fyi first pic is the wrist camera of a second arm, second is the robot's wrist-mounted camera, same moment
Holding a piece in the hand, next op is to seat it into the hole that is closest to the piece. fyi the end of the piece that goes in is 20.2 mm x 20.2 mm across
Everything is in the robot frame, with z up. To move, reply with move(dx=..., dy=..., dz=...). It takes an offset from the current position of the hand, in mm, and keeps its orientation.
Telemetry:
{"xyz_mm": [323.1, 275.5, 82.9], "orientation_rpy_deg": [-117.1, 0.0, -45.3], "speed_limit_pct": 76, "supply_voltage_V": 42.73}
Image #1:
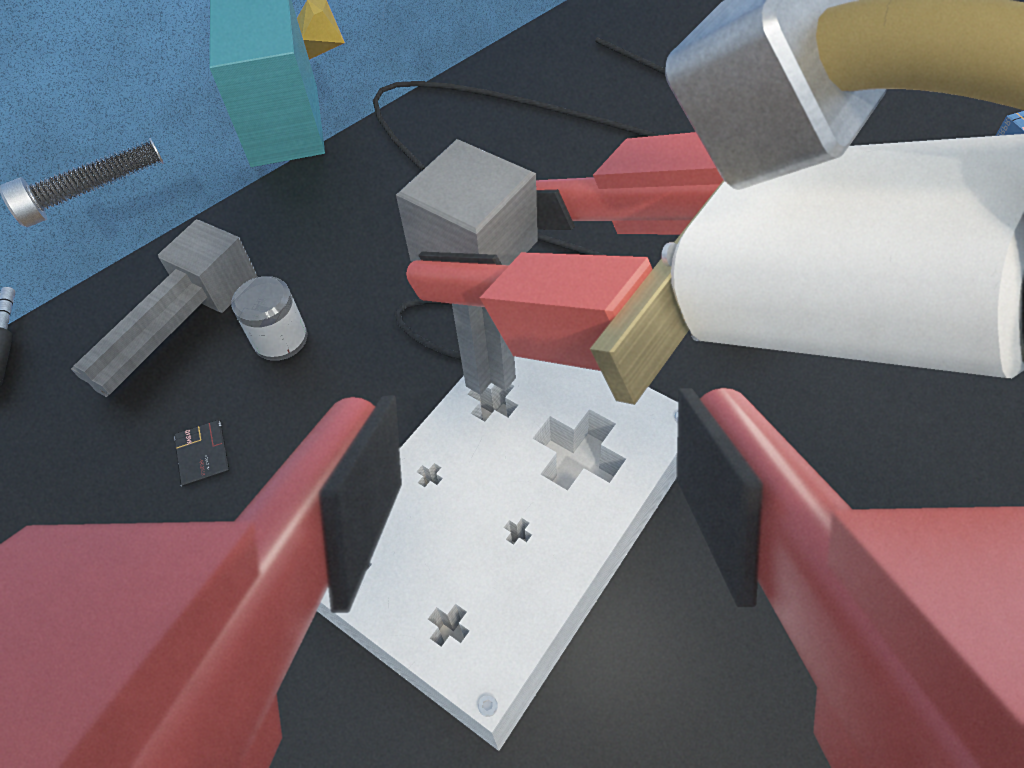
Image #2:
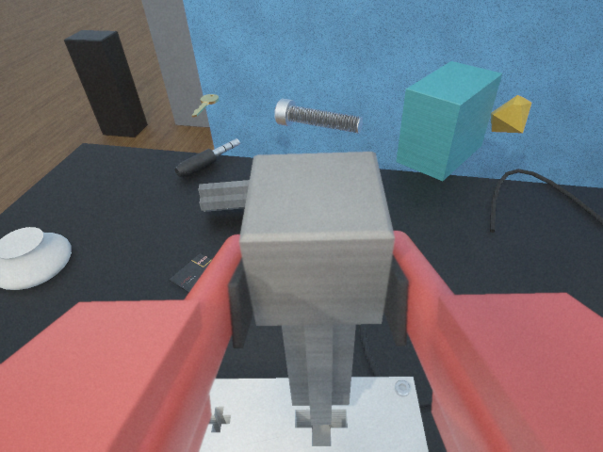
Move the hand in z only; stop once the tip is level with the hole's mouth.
move(dx=0.0, dy=0.0, dz=-18.8)
